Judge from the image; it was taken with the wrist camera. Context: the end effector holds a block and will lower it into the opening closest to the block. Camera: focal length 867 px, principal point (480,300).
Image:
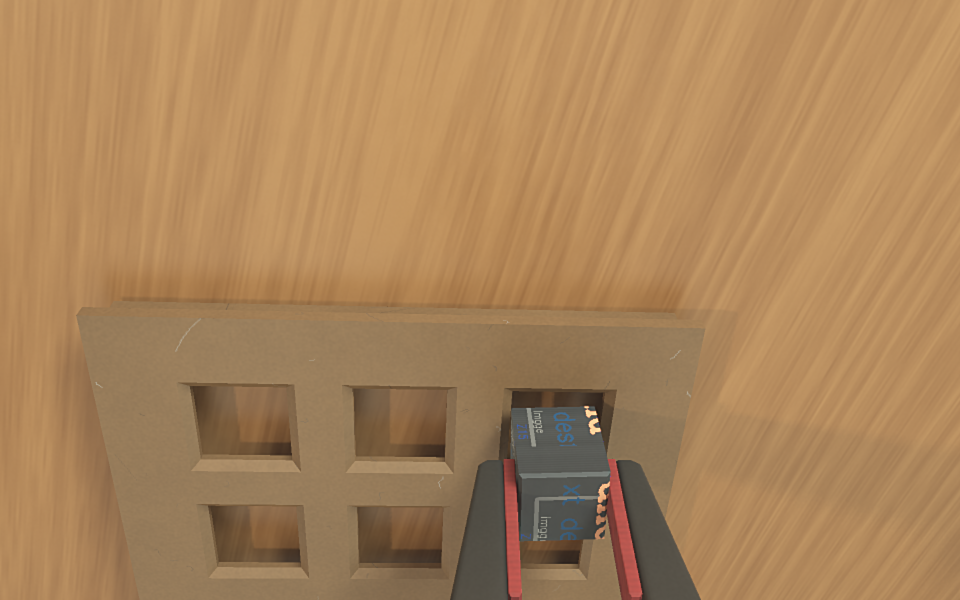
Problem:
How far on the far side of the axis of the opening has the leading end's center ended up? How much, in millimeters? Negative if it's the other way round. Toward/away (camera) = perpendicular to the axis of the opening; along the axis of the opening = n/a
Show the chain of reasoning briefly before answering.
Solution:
Leading end at (551,438), opening at (555,433)
Gap along the axis ≈ 0.3 mm
Pushed straight in, it lands at (550,437)
Its miss has a component of 3.4 px to the far side
Scale that way ≈ 3.88 px/mm
Offset = 3.4 / 3.88 = 0.9 mm
So: 0.9
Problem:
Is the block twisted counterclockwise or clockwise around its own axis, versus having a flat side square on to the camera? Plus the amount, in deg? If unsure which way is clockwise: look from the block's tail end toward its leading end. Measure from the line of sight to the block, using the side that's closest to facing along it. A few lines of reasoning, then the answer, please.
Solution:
Across its leading end, its midline runs from (513,439) to (588,437)
Square to the camera, that would run from (513,444) to (588,432)
So it's rolled about 10° clockwise
So: 10 deg clockwise
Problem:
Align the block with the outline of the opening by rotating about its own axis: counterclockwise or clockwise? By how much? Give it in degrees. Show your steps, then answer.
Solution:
Across its leading end, its midline runs from (513,439) to (588,437)
Matched to the opening, that would run from (513,437) to (588,438)
So it's rolled about 3° counterclockwise
So: 3 deg clockwise
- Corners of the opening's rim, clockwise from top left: (512,395), (606,397), (595,468), (506,467)
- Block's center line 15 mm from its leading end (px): (559,489)
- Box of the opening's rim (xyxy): [506, 395, 606, 468]
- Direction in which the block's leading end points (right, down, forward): [-0.04, -0.49, 0.87]
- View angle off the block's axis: 39 deg
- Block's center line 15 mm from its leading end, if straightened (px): (559,490)
